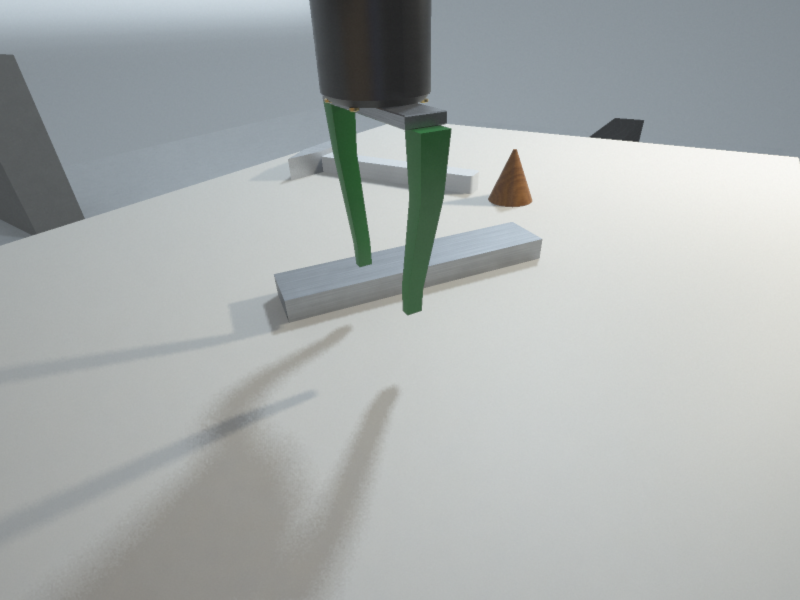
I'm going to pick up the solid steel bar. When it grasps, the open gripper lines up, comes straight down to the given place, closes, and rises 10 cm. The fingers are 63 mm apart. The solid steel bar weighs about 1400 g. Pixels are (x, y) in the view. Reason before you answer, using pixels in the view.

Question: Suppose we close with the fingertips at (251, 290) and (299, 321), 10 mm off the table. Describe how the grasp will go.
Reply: Way in: clear.
The fingers overlap it by 9 mm from their tips.
They only catch its edge, so the first finger pushes it aside.
Answer: A finger catches its edge, and pushes it aside.
